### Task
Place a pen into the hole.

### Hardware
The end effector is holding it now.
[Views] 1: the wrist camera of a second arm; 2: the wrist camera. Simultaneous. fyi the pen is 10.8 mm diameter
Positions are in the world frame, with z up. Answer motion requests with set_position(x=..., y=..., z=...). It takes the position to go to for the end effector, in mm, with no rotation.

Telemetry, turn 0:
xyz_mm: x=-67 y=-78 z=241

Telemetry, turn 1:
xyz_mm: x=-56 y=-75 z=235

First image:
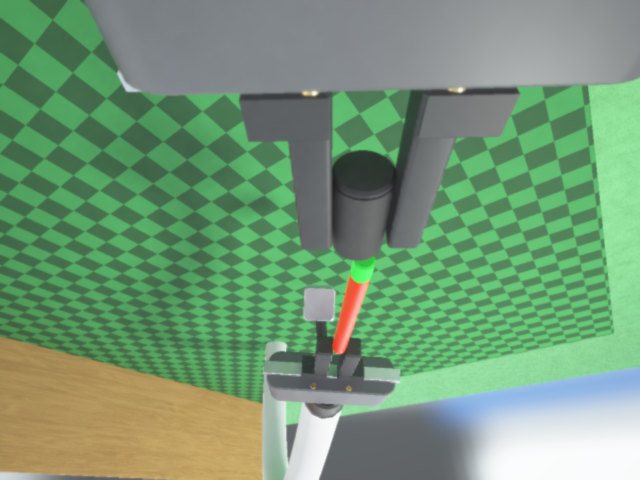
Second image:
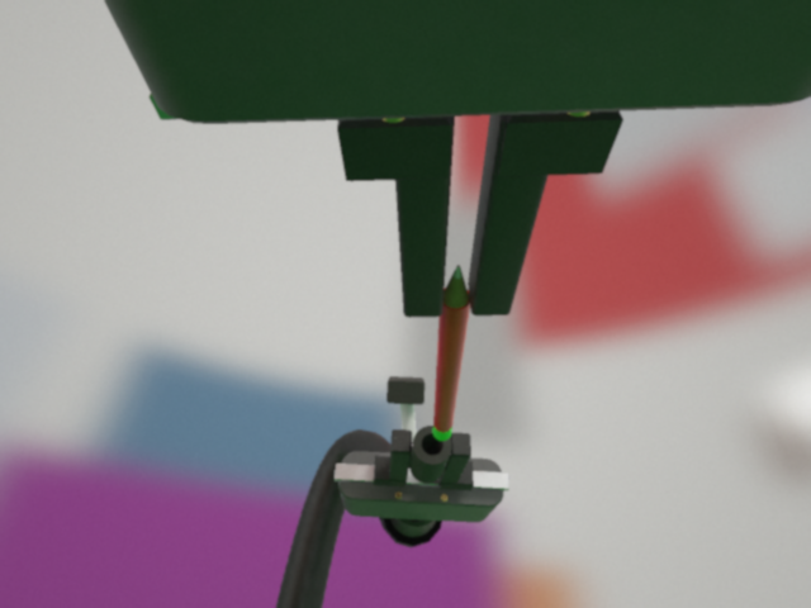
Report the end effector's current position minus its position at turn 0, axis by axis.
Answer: x=11 y=3 z=-6

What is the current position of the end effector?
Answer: x=-56 y=-75 z=235
